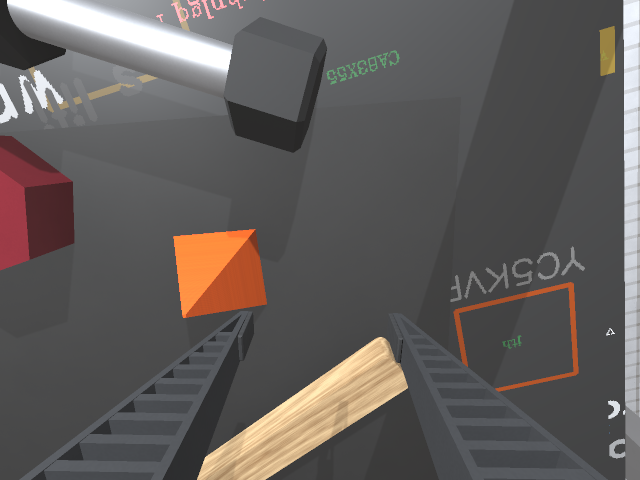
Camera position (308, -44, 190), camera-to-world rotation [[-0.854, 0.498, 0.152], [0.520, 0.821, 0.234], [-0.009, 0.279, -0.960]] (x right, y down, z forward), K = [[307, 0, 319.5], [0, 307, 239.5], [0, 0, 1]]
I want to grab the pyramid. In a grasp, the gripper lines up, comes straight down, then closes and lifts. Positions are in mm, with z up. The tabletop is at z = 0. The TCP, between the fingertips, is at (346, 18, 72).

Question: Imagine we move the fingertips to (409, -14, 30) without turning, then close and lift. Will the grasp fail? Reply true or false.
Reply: false

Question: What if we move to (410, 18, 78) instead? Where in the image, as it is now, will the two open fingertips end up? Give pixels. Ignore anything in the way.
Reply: (134, 394) and (263, 396)

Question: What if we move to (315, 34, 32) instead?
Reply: (332, 280) and (436, 281)

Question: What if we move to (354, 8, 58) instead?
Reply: (234, 298) and (356, 299)

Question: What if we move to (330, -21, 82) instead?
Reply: (225, 236) and (383, 238)
